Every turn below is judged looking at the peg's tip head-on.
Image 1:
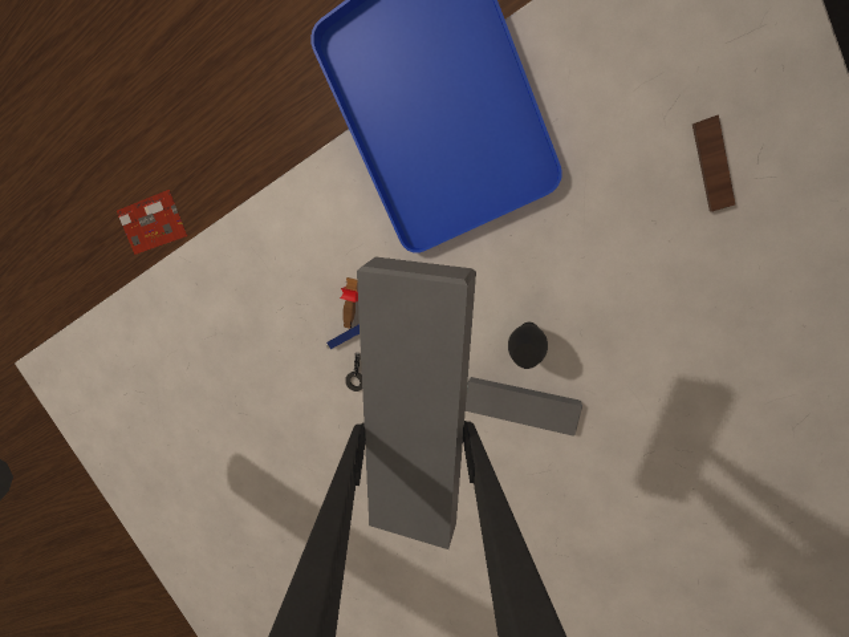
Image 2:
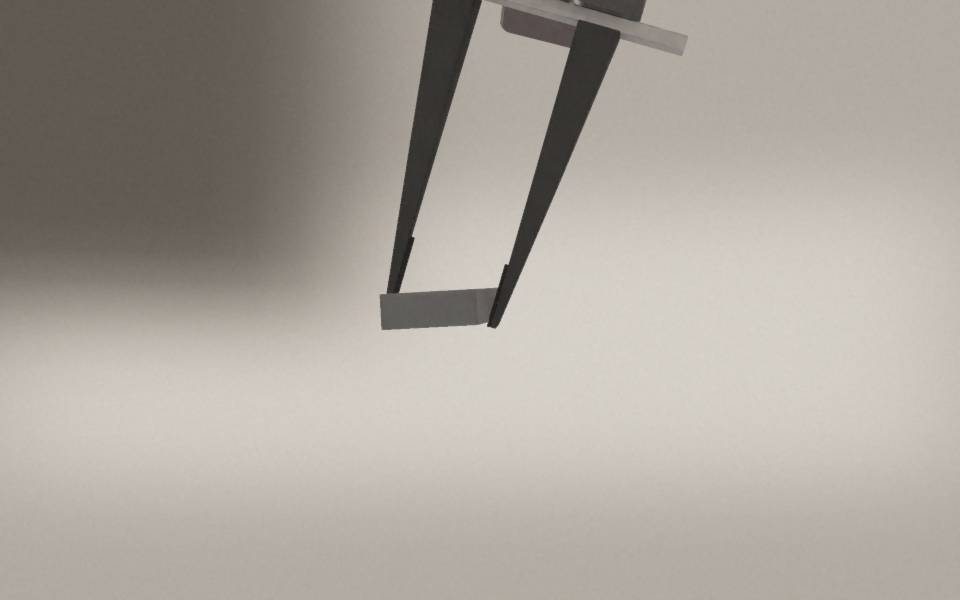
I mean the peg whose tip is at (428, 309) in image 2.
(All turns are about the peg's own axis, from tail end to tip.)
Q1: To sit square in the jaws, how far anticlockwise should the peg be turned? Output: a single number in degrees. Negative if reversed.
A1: -19

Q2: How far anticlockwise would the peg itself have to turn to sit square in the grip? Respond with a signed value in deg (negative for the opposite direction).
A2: -19
